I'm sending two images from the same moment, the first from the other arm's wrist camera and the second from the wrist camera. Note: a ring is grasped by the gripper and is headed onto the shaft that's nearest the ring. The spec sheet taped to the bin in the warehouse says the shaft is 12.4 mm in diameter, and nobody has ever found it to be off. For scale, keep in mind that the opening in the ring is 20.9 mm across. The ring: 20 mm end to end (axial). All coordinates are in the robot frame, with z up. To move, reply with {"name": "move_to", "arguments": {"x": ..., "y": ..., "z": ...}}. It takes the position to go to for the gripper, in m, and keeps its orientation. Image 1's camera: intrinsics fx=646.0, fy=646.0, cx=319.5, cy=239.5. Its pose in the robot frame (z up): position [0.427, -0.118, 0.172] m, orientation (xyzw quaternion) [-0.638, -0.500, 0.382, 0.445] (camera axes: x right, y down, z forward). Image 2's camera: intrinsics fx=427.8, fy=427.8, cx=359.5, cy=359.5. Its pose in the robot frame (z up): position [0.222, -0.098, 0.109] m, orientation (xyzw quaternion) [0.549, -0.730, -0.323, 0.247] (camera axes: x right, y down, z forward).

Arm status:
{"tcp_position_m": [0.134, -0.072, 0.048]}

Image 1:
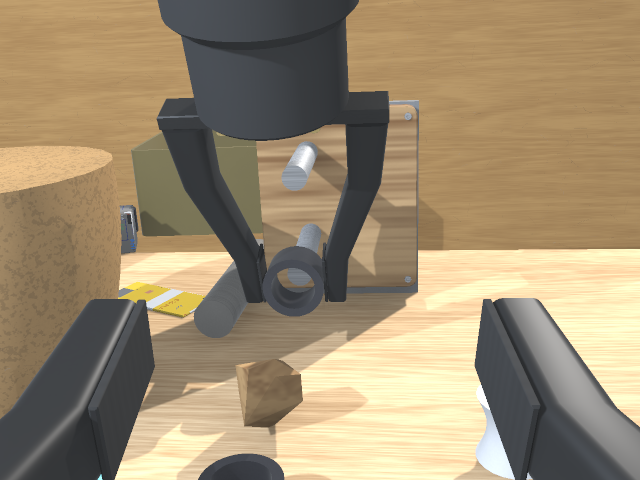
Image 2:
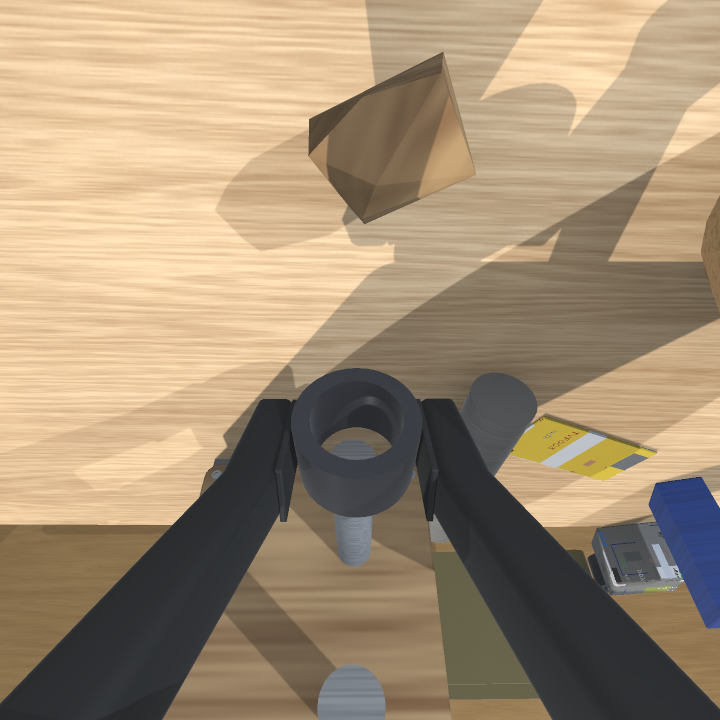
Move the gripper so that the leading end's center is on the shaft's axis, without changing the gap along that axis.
{"name": "move_to", "arguments": {"x": 0.134, "y": -0.071, "z": 0.047}}
